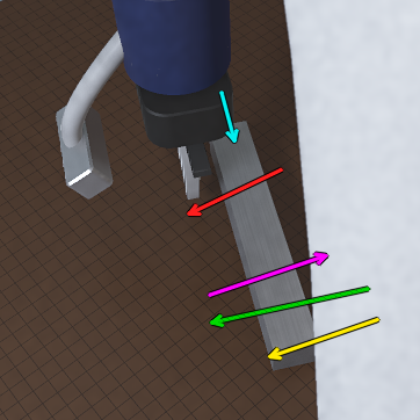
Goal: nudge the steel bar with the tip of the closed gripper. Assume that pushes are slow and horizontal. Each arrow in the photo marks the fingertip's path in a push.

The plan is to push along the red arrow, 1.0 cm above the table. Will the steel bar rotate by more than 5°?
Yes.

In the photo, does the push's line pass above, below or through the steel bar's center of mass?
Above it

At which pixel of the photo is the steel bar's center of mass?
[258, 235]

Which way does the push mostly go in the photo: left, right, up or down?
left

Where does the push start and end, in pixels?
From [281, 169] to [189, 213]
